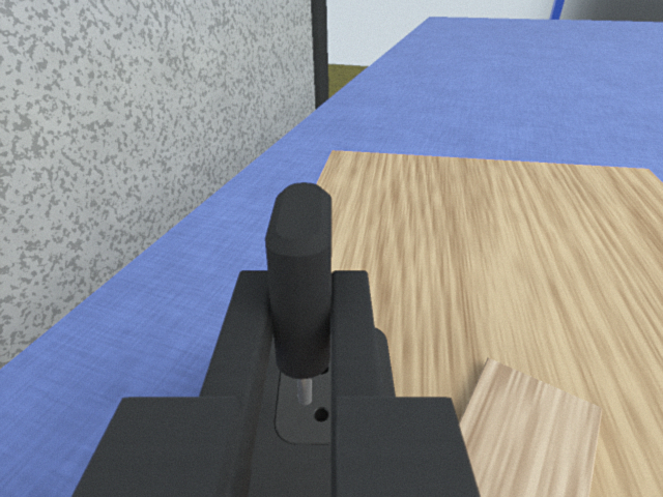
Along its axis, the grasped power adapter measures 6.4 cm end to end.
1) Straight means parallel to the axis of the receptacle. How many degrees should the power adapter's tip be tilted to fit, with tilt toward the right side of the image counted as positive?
2°
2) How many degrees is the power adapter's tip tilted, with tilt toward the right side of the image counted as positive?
-2°
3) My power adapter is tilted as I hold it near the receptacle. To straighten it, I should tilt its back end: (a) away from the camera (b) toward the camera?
b
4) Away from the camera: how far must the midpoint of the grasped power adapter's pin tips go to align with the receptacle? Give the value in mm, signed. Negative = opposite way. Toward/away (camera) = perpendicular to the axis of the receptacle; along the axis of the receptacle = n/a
+3
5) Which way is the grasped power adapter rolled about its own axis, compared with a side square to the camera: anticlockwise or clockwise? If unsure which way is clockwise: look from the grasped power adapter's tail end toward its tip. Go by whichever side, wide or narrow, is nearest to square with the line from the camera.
Clockwise
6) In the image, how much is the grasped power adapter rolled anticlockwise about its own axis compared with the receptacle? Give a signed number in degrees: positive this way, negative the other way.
0
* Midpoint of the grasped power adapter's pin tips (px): x=306, y=376
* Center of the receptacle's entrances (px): x=321, y=390
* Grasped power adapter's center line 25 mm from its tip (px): x=304, y=321
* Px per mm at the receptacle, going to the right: 2.7
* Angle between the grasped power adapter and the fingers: 90°
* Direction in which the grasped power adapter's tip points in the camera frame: [-0.01, 0.84, 0.54]
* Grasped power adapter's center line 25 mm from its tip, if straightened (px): x=302, y=325
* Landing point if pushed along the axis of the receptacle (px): x=308, y=398
